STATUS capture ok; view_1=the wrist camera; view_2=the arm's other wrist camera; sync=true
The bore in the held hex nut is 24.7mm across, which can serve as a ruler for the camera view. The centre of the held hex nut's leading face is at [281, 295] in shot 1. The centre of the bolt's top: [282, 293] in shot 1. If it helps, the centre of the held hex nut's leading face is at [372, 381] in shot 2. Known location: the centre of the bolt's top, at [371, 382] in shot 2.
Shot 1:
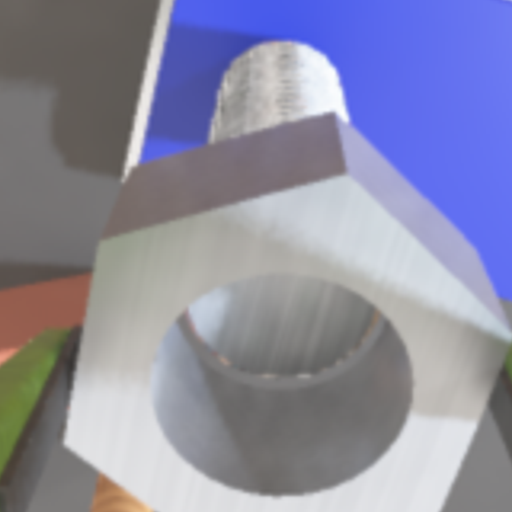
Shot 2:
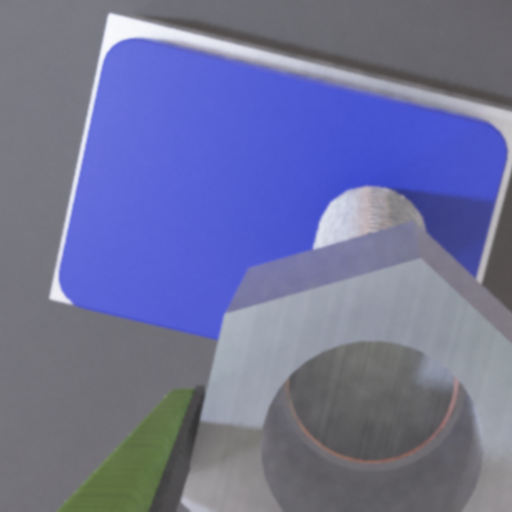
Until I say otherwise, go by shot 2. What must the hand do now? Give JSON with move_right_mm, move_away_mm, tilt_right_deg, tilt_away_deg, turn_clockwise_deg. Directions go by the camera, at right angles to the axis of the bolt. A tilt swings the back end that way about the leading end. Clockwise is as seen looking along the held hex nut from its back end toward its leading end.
{"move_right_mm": -0.2, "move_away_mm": 0.1, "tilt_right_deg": 0, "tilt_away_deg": 0, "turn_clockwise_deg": 0}
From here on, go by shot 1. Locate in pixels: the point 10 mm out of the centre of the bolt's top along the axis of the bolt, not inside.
[283, 336]
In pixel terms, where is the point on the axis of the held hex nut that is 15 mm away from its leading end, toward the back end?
[281, 363]
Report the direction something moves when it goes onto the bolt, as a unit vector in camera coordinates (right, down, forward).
[0.01, -0.47, 0.88]
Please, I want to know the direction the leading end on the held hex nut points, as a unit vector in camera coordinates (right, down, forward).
[0.01, -0.47, 0.88]
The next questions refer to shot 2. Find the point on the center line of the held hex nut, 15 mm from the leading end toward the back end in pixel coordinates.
[372, 428]
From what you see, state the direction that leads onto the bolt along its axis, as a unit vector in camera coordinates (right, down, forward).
[0.00, -0.12, 0.99]
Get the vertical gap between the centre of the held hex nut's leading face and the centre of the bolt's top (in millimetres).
0.2
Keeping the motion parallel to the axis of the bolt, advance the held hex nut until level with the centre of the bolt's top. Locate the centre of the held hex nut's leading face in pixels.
[372, 381]
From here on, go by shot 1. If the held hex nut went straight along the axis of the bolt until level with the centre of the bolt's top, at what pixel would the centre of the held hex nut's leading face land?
[281, 294]
